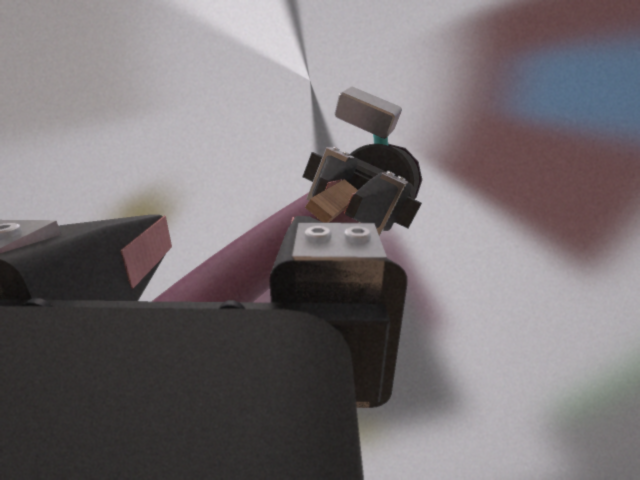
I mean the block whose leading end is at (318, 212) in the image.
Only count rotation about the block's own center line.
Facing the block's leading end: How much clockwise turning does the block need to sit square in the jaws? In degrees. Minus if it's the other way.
-14

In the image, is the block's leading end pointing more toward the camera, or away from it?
toward

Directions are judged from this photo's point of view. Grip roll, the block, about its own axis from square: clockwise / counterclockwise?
clockwise

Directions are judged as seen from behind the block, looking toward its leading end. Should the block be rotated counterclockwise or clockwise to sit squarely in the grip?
clockwise
